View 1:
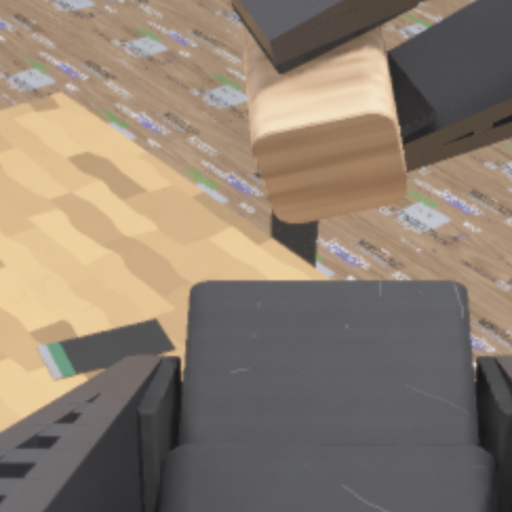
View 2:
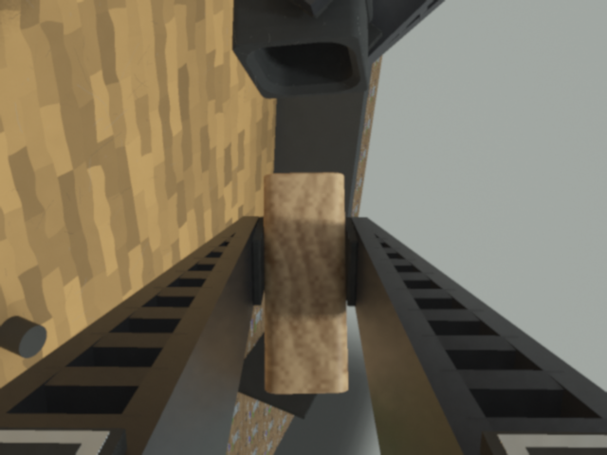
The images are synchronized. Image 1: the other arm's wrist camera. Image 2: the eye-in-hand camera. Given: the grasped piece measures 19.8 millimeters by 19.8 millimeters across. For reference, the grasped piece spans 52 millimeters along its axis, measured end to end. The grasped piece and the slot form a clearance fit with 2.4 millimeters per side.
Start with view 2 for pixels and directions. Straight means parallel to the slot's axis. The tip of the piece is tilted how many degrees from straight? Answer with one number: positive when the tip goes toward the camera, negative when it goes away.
+6°
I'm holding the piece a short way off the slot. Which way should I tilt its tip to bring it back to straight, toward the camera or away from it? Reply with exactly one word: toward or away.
away
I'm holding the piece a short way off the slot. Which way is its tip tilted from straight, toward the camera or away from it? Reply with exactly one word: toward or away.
toward
